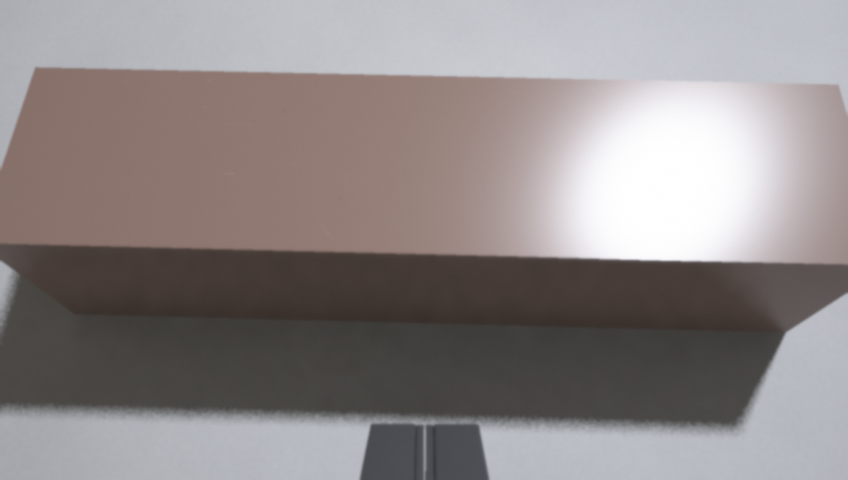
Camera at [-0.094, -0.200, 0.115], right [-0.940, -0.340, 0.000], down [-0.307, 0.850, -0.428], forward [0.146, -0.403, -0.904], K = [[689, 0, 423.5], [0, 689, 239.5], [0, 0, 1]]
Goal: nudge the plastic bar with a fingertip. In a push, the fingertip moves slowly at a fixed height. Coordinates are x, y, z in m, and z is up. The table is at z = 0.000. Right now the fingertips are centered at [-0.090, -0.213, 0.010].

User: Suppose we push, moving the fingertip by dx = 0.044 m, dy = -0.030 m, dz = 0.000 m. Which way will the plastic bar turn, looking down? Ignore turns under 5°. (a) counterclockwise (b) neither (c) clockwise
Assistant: c

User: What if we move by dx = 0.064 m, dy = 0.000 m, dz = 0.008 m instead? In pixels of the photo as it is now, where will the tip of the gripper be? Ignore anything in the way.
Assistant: [20, 303]

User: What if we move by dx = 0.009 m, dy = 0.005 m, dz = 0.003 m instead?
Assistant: [351, 468]

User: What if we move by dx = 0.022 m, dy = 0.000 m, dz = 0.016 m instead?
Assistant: [268, 387]
